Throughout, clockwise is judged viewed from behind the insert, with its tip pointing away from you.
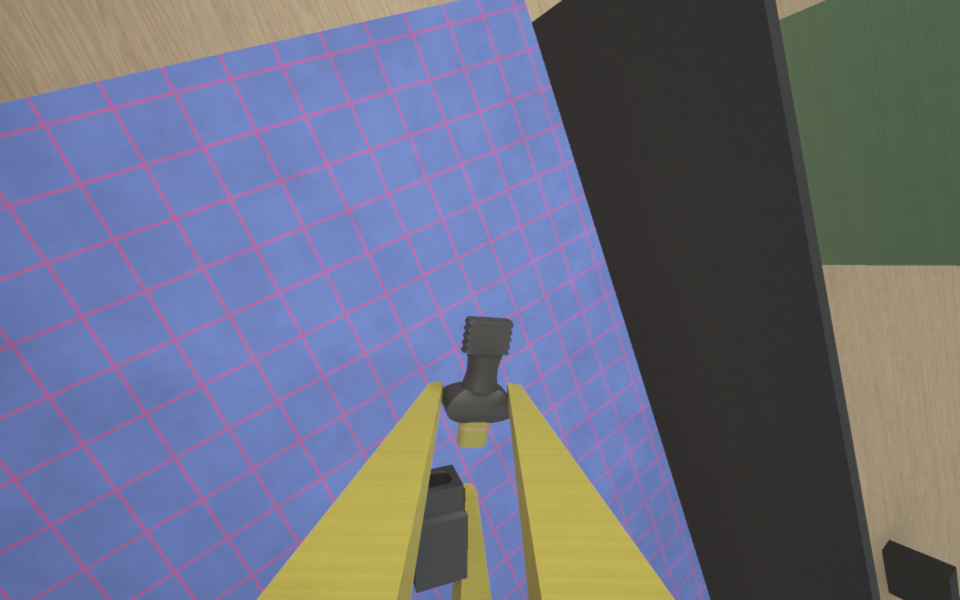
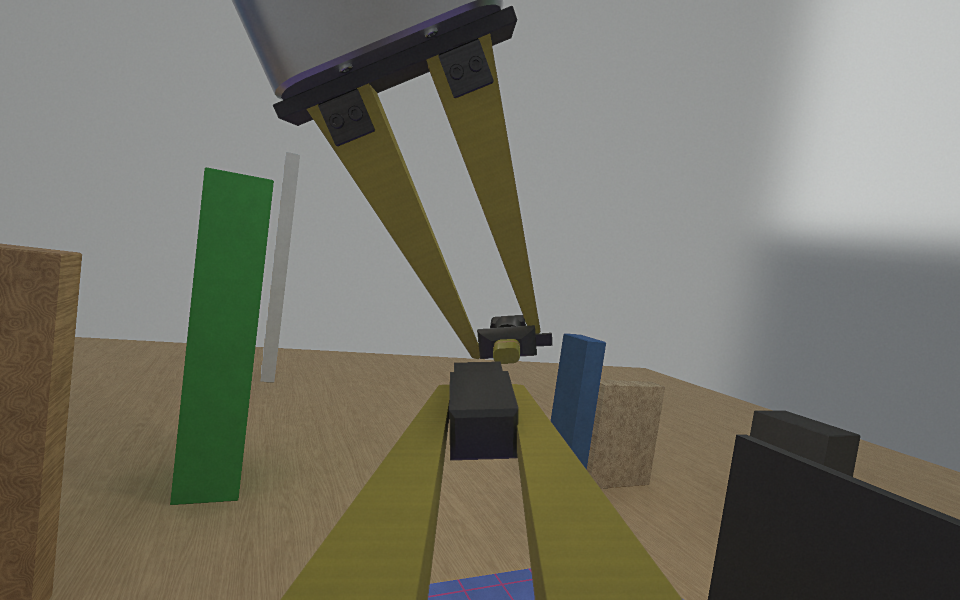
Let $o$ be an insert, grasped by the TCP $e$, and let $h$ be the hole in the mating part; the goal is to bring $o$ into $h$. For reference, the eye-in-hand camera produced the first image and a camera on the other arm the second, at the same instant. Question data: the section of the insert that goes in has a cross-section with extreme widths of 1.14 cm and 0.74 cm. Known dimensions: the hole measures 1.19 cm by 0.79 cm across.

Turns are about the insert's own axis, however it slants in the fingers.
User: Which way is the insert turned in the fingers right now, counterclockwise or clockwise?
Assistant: counterclockwise
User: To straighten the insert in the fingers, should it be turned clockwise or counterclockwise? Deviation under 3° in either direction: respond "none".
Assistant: clockwise
